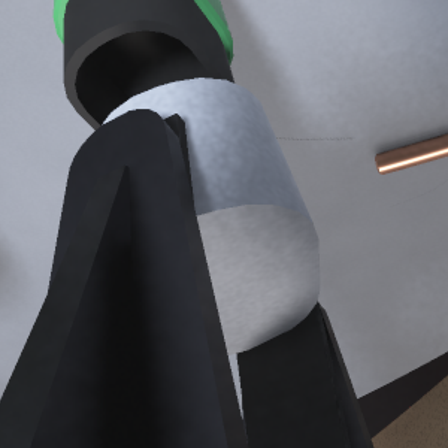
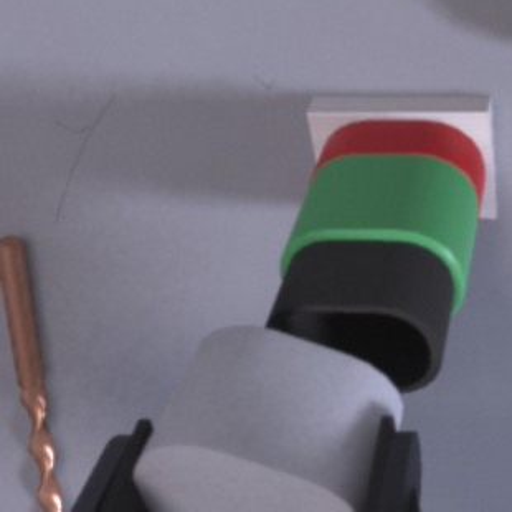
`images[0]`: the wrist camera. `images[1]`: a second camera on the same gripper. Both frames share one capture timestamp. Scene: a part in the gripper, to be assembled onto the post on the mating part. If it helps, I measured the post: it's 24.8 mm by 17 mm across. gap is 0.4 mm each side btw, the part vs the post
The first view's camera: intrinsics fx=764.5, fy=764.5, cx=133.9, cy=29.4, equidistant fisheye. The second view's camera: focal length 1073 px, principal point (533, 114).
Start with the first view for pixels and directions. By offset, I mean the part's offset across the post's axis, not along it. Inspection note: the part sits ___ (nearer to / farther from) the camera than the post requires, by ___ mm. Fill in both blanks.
Farther from, 5 mm

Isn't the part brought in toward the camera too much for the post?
No

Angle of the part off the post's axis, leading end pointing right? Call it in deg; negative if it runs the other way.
-5.1

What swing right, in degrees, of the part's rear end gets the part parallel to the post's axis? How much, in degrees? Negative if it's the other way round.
-5.1

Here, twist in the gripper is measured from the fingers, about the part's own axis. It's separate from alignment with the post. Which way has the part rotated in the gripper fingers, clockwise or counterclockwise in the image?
Clockwise

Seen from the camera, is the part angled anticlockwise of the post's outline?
No

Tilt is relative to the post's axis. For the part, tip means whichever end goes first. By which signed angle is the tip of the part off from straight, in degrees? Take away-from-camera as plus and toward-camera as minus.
-3.4°

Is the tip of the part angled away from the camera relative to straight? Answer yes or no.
no
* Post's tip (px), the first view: (156, 102)
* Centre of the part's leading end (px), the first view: (187, 167)
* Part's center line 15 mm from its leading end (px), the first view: (217, 269)
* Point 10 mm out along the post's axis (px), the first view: (164, 160)
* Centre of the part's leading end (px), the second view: (299, 387)
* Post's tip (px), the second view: (352, 351)
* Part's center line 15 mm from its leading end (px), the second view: (258, 486)
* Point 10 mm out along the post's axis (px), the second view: (335, 408)
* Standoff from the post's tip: 7 mm
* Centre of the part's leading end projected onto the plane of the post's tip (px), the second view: (311, 350)
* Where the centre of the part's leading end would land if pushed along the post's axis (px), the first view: (180, 131)

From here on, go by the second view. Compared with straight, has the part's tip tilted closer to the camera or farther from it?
Closer to the camera.

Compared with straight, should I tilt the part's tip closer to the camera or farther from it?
Farther from the camera.
